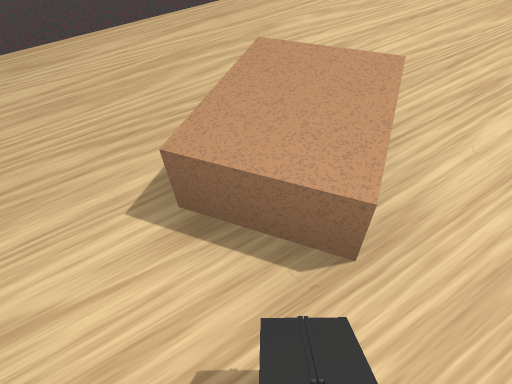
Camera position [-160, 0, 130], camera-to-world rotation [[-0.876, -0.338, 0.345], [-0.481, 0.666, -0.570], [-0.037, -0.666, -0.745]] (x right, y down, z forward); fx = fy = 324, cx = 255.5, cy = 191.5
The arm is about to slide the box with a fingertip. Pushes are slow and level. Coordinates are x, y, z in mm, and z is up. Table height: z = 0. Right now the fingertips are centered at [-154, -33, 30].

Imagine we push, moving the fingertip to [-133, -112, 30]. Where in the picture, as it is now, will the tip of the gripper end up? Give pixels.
[330, 155]

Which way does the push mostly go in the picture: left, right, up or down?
up

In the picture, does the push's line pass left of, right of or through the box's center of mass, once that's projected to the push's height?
Right of it

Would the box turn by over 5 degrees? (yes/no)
yes
